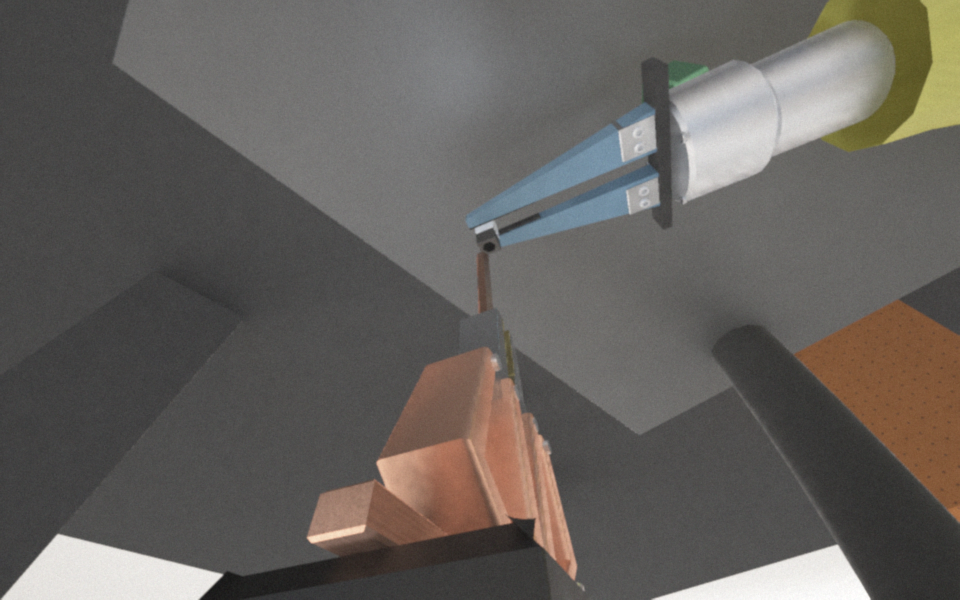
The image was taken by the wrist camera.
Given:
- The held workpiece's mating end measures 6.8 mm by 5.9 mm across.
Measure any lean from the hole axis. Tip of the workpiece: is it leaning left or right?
Right.
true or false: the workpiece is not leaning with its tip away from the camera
false
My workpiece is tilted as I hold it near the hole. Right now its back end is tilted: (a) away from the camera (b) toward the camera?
b
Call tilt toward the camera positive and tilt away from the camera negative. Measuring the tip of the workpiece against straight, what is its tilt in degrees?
-8°
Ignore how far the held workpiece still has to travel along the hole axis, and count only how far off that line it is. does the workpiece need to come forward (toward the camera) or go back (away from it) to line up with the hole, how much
forward, 1.2 mm
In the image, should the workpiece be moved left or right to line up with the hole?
Right
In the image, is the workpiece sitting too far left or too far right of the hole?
Left
